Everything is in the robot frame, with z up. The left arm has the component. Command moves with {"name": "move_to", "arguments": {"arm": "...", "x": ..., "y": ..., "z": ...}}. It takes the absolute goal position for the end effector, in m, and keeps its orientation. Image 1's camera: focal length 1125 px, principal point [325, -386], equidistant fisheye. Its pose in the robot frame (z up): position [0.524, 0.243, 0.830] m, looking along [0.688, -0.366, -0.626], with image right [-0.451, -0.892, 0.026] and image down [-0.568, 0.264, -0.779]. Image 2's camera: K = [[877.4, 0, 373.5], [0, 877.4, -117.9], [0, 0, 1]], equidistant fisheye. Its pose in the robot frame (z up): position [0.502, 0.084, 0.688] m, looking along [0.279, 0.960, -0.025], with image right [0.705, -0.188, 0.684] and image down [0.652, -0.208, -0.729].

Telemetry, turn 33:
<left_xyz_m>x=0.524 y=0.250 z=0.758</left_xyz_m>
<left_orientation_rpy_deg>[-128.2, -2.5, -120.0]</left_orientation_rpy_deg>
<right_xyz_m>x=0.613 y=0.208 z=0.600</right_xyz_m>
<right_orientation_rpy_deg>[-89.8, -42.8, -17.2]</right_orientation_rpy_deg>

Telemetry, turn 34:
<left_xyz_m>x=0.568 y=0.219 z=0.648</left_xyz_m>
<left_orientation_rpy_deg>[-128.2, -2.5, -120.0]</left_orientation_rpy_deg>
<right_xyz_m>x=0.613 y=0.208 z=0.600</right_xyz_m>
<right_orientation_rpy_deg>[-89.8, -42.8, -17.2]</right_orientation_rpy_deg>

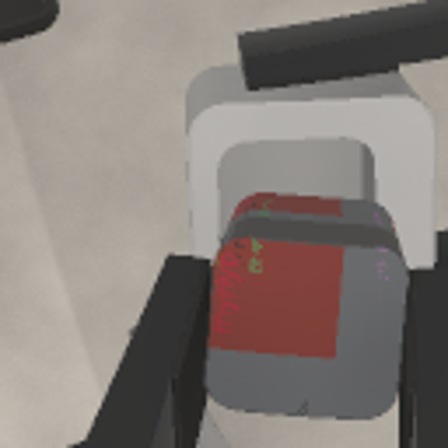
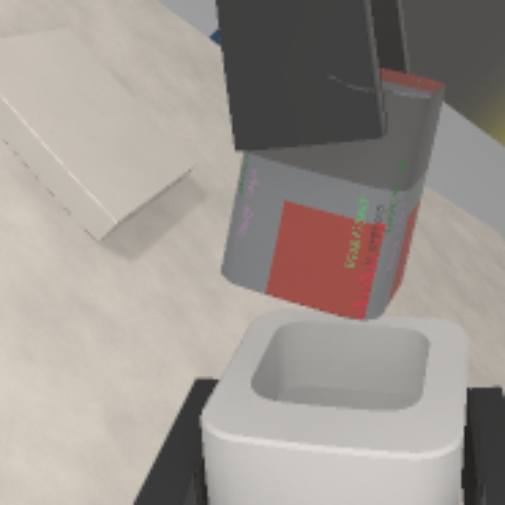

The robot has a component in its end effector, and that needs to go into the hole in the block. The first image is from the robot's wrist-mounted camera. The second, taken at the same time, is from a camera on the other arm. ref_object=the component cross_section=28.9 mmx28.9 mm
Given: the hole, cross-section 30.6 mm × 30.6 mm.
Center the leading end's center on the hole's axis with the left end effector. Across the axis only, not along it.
{"name": "move_to", "arguments": {"arm": "left", "x": 0.571, "y": 0.218, "z": 0.651}}
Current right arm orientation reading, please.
[-89.8, -42.8, -17.2]
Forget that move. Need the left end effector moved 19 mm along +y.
{"name": "move_to", "arguments": {"arm": "left", "x": 0.568, "y": 0.238, "z": 0.648}}
